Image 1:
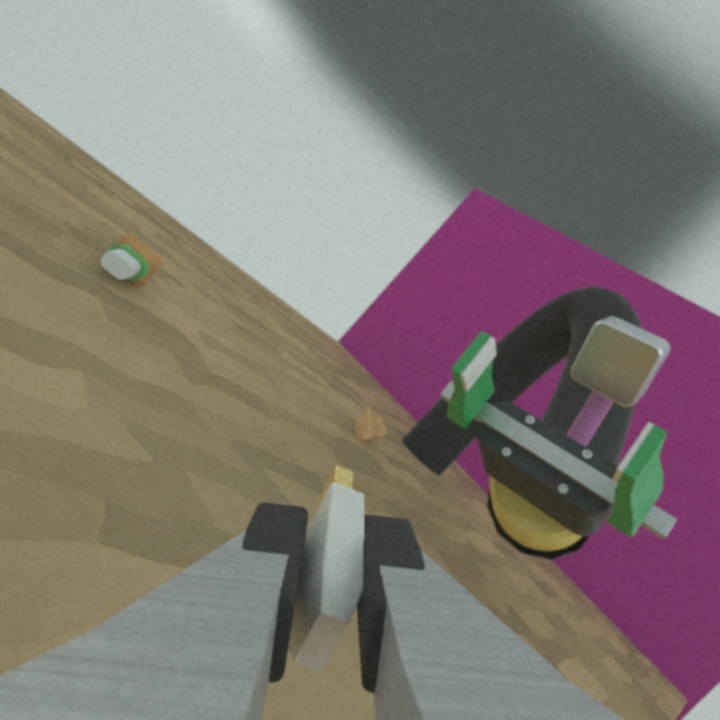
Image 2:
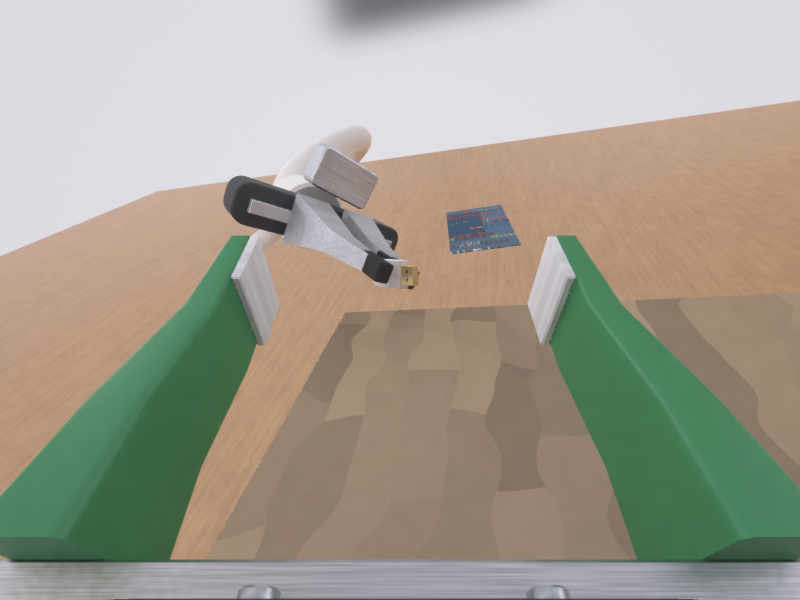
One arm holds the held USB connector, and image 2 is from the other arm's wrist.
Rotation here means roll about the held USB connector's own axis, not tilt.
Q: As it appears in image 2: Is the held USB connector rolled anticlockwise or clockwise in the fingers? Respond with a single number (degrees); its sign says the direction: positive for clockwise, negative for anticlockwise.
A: -16.9
